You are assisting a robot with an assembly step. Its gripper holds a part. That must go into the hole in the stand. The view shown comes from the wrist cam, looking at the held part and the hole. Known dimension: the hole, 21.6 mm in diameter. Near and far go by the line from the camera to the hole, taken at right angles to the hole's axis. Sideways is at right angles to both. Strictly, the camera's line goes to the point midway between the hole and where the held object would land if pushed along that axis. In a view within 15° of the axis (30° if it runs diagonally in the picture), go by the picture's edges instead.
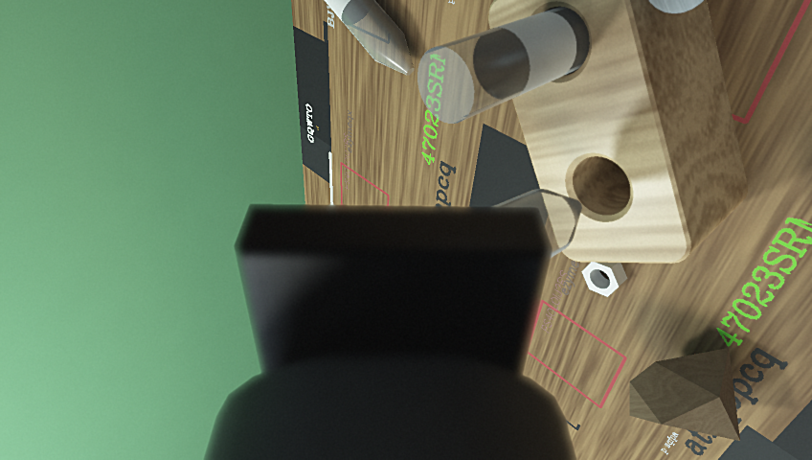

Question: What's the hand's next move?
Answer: Swing the part's rear end 5 degrees down in the image and 8 degrees farther from the camera, pivoting on its tip. Move the part 0.7 mm up in the image and 0.7 mm closer to the camera. Then push it straight in.
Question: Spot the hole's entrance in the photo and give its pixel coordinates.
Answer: (597, 188)
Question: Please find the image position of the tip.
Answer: (574, 206)
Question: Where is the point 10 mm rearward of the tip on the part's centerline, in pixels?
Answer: (558, 214)
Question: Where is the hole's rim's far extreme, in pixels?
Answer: (577, 202)
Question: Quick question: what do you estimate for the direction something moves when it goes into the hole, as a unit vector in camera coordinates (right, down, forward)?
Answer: [0.72, -0.41, 0.56]
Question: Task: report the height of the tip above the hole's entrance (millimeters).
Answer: 14.2
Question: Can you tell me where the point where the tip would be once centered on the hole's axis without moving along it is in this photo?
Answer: (574, 204)
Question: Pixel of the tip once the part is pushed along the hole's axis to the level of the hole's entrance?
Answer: (597, 190)
